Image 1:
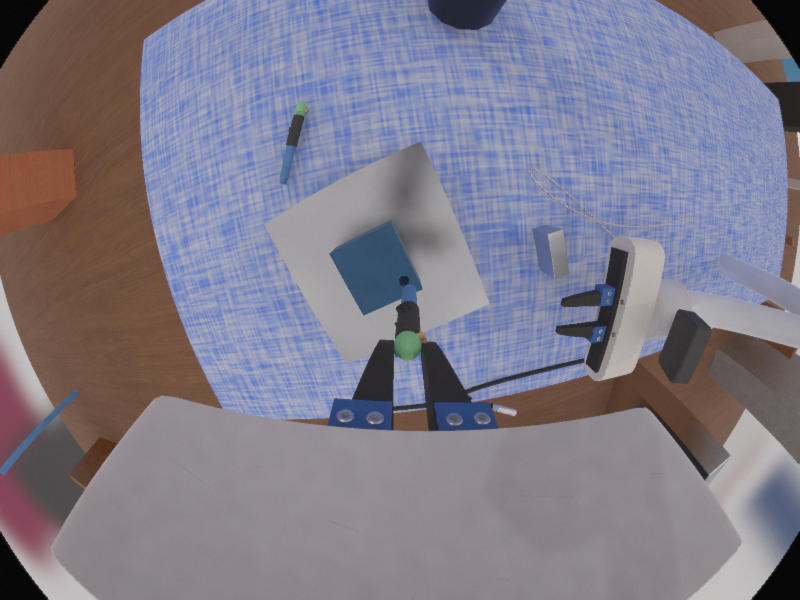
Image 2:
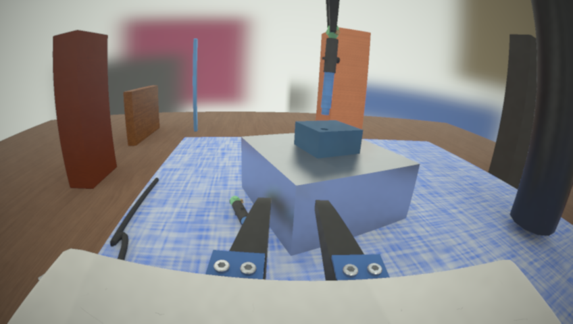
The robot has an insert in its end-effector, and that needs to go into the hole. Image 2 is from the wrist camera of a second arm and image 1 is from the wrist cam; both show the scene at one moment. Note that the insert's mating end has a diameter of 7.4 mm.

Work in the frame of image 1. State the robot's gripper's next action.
Swing the insert's rear end 3 deg to the right and 2 deg further from the camera, pivoting on its tip. Shift the insert 0.3 cm to the left and 0.1 cm nearer to the camera. Then slide it straight in.
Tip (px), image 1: (409, 289)
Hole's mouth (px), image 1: (404, 281)
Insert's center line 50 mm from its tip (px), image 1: (408, 317)
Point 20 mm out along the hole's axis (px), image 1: (405, 290)
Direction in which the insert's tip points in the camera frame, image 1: [0.04, -0.33, 0.94]
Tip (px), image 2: (325, 114)
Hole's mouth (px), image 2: (324, 129)
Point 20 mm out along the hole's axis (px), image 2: (326, 109)
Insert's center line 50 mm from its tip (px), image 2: (330, 62)
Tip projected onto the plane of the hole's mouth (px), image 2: (323, 129)
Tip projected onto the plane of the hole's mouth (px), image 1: (408, 282)

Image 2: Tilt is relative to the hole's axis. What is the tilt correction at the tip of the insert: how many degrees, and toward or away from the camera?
3° away from the camera

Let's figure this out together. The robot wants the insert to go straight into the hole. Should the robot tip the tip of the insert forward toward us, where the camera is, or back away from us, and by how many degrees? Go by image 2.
Back away from us, 3 degrees.
